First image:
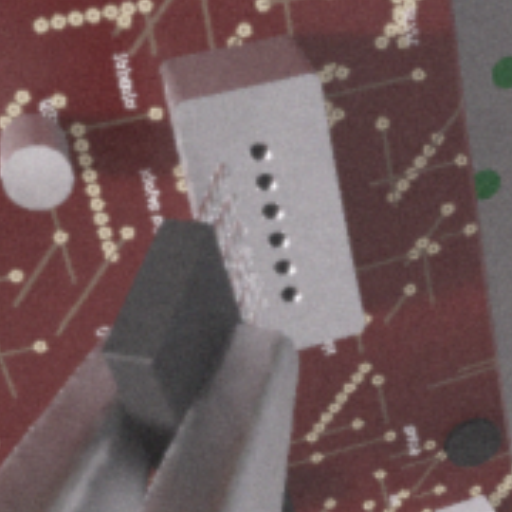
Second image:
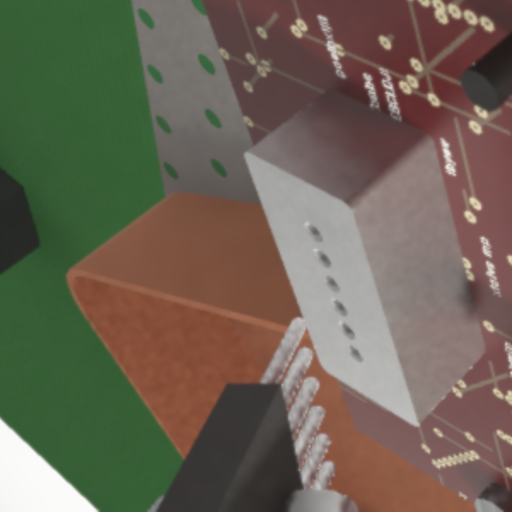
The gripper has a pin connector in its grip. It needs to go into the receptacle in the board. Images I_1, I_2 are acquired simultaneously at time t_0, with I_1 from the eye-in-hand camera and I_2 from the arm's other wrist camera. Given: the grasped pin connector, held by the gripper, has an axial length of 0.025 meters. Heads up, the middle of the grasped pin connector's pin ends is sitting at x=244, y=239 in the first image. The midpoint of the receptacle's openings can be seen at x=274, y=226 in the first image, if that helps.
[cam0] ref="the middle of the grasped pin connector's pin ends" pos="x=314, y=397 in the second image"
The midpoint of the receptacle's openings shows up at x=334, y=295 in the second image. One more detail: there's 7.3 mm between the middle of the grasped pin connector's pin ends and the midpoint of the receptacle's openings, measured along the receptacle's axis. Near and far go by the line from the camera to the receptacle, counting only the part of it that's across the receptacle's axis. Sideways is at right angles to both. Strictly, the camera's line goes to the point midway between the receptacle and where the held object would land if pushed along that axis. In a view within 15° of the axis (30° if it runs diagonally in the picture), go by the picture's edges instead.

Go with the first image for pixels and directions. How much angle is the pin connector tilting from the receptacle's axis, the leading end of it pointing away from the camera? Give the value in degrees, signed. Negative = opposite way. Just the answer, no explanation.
-5
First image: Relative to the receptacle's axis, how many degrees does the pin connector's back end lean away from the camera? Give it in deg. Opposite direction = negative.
5
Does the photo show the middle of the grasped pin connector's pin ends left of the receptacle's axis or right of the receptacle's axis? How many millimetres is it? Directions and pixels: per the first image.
Left, 3.2 mm
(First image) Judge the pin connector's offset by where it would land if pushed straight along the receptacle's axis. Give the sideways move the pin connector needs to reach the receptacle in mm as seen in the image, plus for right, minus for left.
+3.2 mm
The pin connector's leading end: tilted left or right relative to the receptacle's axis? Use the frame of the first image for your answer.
Right
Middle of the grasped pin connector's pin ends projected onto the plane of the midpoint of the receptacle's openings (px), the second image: x=372, y=339
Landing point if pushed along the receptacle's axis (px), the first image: x=229, y=201
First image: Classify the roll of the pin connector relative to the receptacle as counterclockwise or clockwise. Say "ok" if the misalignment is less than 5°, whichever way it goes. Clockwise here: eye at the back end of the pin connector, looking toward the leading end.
ok
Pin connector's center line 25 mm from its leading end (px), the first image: x=165, y=445
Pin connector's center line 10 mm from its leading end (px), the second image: x=273, y=487
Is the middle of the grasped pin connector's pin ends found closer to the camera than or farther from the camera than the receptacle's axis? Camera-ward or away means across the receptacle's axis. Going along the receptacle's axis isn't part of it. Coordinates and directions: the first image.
Closer
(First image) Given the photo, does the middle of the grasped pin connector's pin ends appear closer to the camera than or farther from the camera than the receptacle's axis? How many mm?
Closer, 4.7 mm
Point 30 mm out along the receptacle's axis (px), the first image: x=363, y=405
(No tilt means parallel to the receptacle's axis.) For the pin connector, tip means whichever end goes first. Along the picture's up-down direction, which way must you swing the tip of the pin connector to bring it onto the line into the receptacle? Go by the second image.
Downward
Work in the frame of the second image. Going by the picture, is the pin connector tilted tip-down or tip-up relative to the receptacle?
tip-up
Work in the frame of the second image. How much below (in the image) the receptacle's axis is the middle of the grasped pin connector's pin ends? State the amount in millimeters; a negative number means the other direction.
5.7
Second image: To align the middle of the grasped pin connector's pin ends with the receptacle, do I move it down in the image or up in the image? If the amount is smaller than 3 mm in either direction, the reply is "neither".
Up
